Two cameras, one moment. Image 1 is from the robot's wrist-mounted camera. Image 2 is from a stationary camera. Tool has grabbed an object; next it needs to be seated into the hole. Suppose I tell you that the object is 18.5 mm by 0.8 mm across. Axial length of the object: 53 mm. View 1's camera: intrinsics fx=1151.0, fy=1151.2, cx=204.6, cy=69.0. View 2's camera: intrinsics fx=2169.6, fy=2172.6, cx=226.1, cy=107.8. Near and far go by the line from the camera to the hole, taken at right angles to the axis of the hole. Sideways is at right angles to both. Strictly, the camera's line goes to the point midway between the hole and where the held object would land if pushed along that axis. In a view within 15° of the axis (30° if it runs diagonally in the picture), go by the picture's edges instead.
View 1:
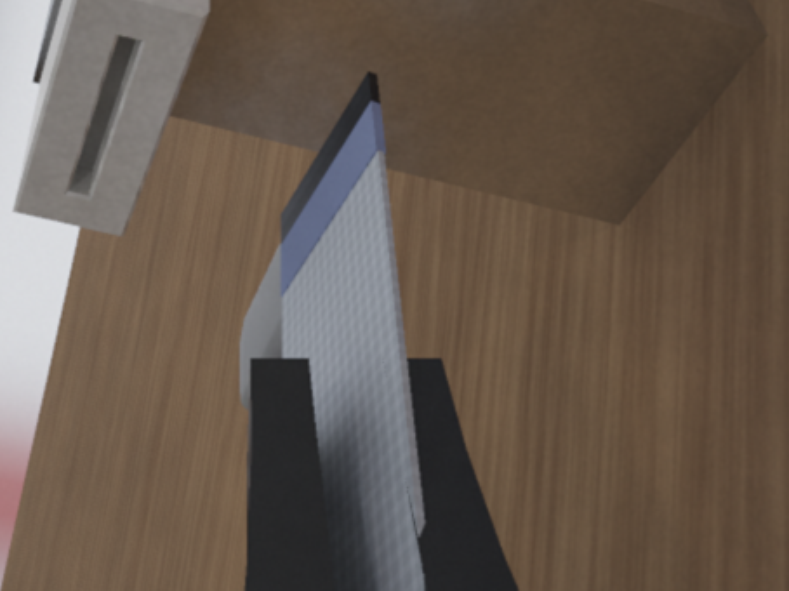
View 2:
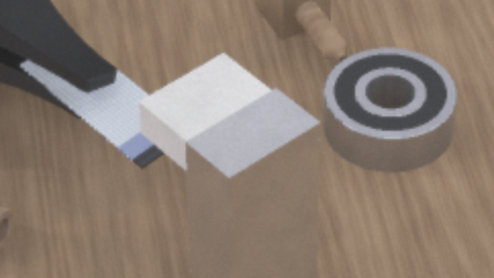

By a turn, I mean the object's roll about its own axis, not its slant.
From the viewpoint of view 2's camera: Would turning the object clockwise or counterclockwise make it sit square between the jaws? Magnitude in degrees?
clockwise, 21°
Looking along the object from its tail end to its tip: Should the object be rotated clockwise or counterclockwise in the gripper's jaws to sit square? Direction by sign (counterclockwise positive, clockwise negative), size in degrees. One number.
+21
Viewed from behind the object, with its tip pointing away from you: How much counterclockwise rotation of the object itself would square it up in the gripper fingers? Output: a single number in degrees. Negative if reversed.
+21
